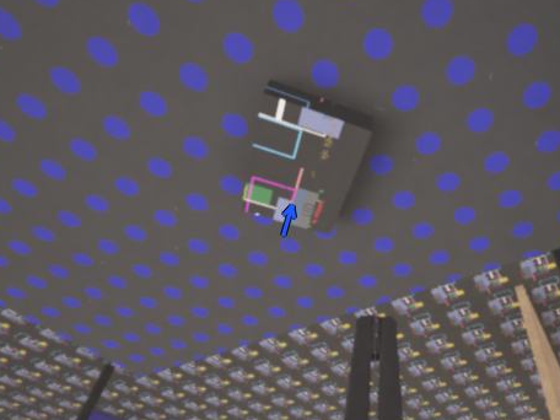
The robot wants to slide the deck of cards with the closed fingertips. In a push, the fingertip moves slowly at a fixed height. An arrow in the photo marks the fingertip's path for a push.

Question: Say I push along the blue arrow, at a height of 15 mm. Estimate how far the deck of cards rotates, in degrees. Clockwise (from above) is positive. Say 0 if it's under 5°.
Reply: 0
